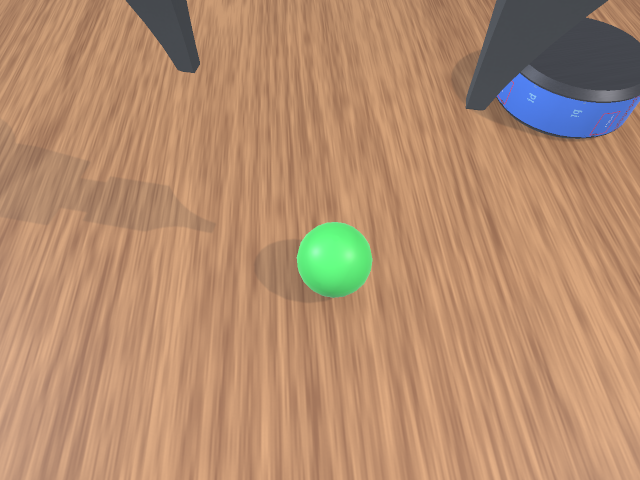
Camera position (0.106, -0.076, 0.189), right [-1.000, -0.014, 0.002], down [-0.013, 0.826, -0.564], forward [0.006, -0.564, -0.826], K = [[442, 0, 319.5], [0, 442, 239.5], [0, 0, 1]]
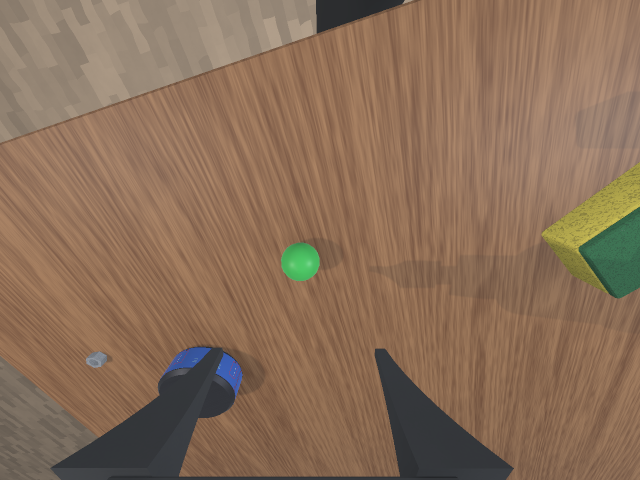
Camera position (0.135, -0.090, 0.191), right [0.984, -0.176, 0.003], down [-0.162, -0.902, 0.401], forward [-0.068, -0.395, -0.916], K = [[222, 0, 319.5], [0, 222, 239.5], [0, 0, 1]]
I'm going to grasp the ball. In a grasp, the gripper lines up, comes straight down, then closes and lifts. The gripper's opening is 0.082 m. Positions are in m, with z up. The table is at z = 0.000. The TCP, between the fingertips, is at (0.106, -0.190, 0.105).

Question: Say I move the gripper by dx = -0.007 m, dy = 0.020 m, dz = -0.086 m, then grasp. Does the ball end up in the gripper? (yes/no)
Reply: no

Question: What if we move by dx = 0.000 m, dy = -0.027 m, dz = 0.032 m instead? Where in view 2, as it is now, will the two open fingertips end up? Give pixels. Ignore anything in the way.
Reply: (215, 453) and (395, 453)

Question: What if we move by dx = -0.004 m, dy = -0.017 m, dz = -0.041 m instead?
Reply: (248, 320) and (358, 320)

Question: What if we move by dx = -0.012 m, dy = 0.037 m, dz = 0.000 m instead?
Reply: (171, 299) and (343, 300)

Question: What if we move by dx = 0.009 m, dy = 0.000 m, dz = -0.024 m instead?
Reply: (251, 316) and (380, 317)

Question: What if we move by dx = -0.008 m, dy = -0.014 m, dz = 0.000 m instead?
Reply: (217, 369) and (361, 370)

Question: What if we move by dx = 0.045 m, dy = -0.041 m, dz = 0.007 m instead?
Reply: (319, 402) and (462, 402)

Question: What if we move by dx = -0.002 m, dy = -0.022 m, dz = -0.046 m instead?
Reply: (254, 319) and (361, 319)
